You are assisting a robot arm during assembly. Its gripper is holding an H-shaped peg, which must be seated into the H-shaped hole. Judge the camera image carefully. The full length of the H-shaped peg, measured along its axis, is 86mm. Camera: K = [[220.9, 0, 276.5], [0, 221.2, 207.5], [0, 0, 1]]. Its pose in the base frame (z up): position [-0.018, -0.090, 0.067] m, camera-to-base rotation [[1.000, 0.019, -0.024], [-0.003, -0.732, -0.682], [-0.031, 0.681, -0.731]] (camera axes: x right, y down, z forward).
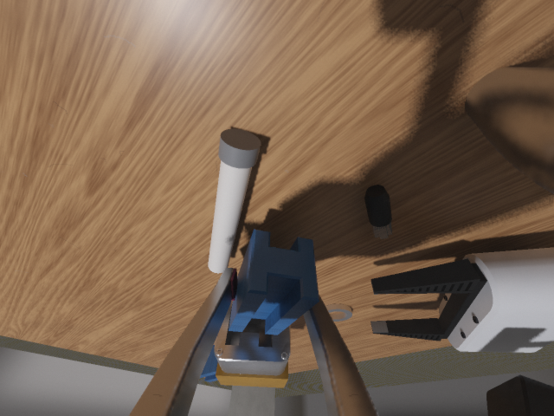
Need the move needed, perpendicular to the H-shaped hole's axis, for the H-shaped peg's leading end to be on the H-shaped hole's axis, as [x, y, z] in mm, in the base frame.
[-3.6, 0.2, 1.6]
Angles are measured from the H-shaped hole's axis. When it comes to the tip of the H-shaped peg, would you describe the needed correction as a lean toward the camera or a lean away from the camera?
Toward
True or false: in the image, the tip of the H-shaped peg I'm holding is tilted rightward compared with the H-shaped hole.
False
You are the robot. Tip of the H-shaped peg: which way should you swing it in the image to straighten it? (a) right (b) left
a
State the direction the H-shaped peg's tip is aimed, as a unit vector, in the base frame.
[-0.28, -0.96, -0.09]
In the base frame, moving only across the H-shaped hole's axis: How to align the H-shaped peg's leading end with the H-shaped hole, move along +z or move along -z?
+z
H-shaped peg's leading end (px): [255, 307]
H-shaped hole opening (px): [251, 321]
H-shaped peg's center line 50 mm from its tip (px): [269, 285]
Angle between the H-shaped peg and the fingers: 60.6°
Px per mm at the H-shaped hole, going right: 1.1
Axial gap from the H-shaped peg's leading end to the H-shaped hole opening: 27.2 mm
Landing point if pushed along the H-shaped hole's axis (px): [255, 319]
